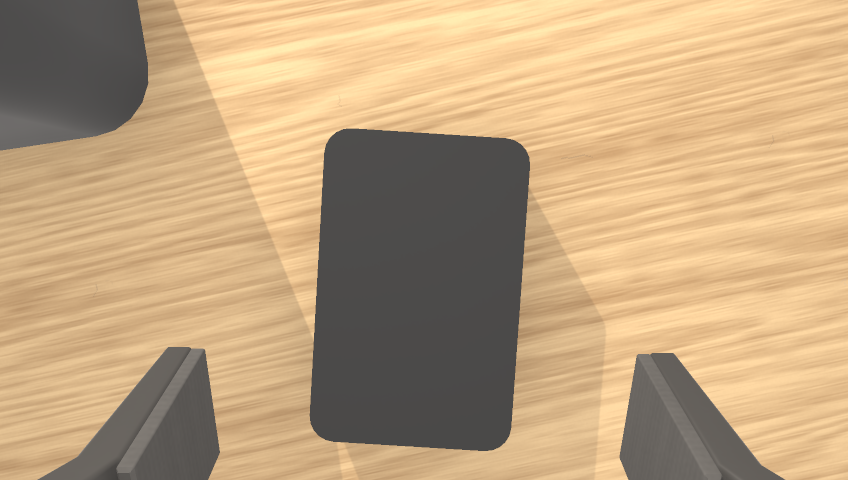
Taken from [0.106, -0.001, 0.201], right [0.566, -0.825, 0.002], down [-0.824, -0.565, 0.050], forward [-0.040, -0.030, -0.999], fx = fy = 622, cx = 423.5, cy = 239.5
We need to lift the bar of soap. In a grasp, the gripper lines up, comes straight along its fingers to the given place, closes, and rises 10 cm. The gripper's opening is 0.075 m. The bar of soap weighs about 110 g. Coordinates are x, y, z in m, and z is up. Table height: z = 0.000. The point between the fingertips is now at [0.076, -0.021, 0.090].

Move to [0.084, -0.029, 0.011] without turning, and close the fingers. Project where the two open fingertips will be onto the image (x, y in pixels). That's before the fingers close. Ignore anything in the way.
[336, 315] and [579, 318]

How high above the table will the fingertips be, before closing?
0.011 m

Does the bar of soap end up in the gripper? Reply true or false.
false

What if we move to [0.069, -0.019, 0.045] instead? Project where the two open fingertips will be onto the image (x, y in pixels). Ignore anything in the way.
[252, 366] and [548, 369]

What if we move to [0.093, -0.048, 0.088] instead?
[387, 405] and [795, 410]
